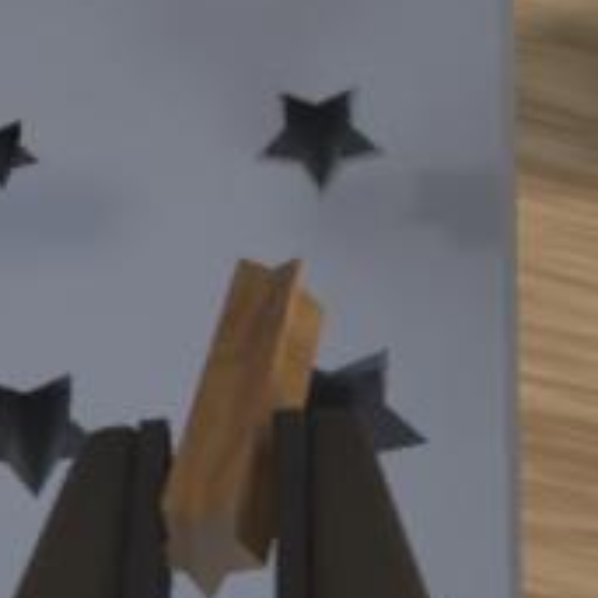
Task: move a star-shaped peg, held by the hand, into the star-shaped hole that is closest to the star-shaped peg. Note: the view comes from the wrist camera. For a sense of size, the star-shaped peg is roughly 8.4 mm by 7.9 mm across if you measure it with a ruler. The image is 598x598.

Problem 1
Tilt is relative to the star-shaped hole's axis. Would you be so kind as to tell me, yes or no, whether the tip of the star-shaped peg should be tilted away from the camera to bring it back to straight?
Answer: No
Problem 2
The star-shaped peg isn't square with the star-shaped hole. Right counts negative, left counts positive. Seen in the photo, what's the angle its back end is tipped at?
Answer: 8°
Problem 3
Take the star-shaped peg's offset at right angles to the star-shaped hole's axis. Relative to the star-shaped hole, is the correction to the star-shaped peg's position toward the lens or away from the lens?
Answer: Toward the lens
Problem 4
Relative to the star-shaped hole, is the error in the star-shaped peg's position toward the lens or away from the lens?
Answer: Away from the lens
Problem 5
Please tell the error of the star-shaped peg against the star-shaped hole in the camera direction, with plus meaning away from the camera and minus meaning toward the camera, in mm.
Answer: +6.9 mm
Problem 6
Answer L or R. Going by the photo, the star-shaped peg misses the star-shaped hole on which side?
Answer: L
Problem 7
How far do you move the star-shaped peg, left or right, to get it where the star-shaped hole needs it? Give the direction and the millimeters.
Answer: 4.2 mm right
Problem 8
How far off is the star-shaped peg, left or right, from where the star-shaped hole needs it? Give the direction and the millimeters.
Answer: 4.2 mm left
